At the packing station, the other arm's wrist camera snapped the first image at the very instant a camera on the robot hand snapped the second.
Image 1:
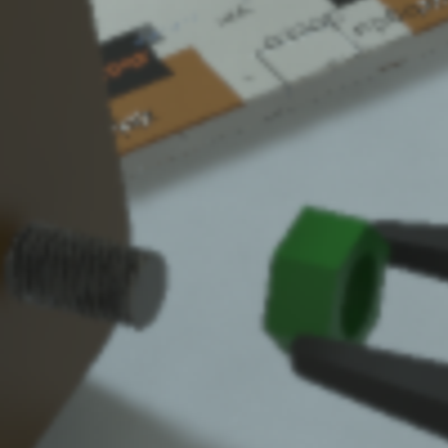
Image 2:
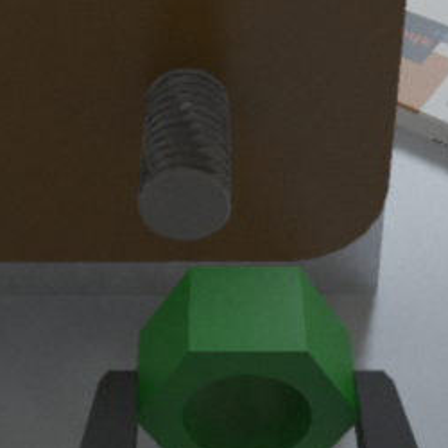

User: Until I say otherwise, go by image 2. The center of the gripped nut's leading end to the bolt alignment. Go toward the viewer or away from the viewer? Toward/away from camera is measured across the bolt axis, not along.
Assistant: Away
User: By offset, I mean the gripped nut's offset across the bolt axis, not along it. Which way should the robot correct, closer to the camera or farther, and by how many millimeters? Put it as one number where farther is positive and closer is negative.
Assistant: +1.9 mm
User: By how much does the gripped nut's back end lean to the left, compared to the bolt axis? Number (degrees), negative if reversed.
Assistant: 0
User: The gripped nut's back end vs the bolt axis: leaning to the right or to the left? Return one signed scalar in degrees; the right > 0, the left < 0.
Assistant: 0
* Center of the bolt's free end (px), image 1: [150, 291]
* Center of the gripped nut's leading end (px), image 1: [293, 280]
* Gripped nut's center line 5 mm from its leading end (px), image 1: [331, 289]
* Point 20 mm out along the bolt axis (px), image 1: [304, 329]
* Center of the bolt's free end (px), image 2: [184, 208]
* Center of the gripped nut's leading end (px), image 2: [243, 329]
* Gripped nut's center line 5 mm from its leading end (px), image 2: [245, 380]
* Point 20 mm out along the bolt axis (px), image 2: [180, 381]
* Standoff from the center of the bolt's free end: 16.2 mm
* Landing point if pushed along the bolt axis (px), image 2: [238, 194]
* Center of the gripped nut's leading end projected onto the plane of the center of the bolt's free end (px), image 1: [169, 250]
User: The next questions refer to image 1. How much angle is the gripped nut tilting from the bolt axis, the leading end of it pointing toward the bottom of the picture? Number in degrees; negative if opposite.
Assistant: 0
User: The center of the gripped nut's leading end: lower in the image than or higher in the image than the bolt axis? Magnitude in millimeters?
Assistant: 5.3 mm higher
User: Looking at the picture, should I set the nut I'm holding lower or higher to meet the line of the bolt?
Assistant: lower
